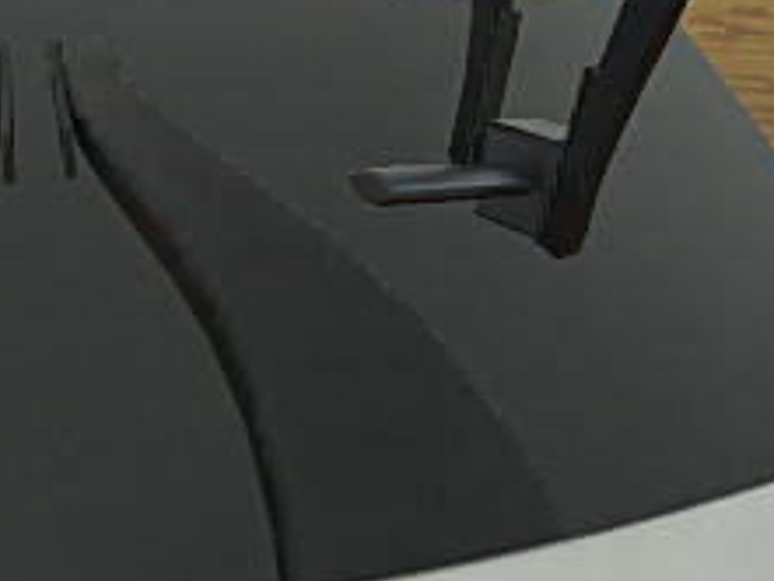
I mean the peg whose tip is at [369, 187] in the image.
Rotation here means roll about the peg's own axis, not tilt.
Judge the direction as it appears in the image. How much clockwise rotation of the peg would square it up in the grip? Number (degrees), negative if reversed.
+16

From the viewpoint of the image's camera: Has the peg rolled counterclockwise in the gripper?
Yes

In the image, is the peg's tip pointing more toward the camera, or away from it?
Toward

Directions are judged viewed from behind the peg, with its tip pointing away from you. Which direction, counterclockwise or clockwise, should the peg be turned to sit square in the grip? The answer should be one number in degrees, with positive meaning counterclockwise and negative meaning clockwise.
+16
